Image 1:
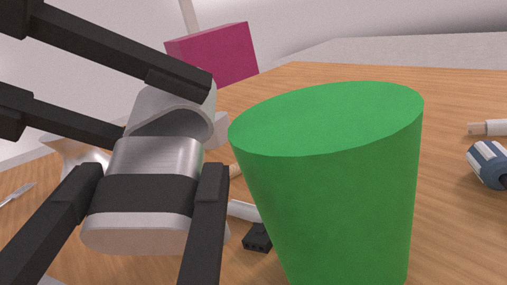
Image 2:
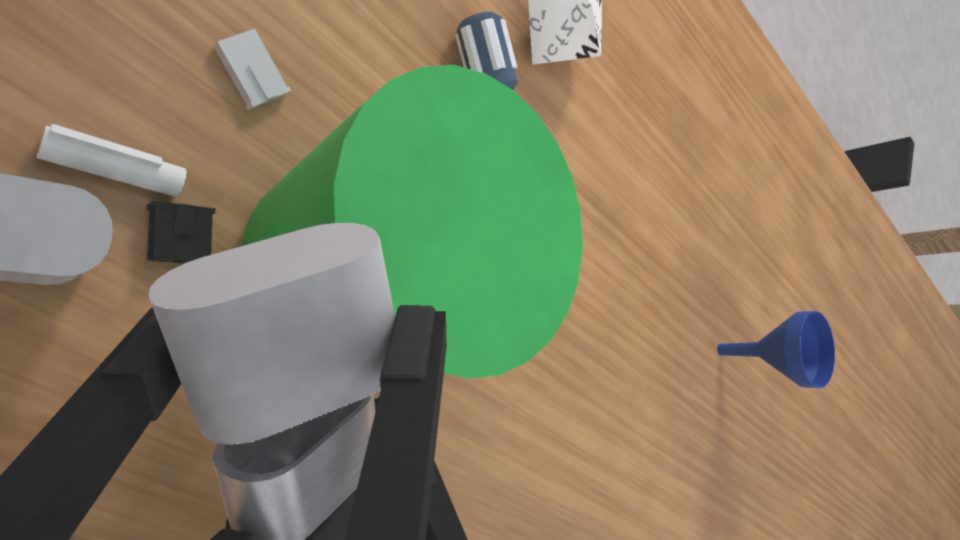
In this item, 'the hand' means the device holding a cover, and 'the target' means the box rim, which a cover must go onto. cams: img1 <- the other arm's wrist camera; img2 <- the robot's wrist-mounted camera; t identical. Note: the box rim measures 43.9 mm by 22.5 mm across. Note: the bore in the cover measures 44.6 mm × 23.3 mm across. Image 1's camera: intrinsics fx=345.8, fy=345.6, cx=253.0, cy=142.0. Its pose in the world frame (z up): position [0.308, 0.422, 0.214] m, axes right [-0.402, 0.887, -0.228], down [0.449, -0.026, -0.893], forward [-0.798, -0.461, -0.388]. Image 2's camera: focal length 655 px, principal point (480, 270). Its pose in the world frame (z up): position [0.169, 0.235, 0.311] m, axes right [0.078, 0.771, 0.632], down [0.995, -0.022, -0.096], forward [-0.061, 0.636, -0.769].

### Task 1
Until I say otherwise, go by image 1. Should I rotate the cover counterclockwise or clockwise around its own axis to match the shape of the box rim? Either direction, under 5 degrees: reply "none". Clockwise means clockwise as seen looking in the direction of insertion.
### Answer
Counterclockwise
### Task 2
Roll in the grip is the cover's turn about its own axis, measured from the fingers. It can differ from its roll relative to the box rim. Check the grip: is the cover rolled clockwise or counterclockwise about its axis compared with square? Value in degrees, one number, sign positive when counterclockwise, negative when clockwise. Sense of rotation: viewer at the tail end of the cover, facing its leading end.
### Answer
30
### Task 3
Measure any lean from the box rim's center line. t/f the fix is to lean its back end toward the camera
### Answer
true
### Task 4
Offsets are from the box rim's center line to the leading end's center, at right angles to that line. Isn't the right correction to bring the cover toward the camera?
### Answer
No
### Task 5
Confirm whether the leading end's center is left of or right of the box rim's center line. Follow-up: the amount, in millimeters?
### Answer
Right, 2 mm
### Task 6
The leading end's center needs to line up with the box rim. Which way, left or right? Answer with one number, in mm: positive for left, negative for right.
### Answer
2
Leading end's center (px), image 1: (167, 135)
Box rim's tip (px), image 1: (160, 151)
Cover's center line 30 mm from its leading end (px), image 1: (175, 100)
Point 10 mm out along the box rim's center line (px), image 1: (164, 136)
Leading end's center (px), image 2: (304, 386)
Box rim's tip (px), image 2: (298, 419)
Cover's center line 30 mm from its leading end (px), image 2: (273, 276)
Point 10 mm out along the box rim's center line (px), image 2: (292, 386)
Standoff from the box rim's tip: 9 mm
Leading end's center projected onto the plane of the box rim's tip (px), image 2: (309, 416)
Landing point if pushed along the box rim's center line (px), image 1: (164, 149)
